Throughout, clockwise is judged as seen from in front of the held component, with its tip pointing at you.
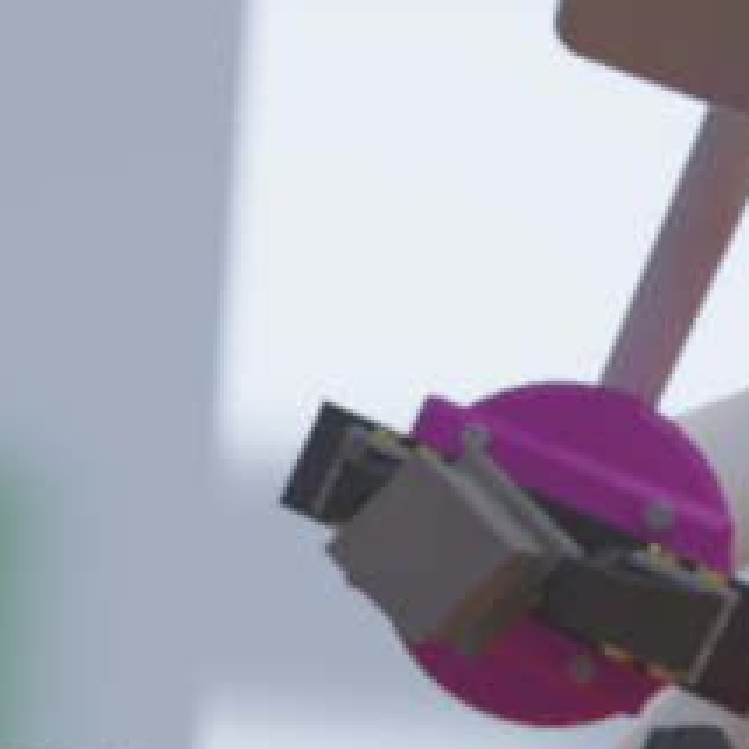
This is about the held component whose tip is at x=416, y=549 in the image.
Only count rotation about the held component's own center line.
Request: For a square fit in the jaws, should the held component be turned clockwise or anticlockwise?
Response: anticlockwise
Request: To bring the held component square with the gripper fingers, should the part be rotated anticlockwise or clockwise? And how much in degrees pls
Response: anticlockwise, 21 degrees
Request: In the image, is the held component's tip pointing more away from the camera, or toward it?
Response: toward
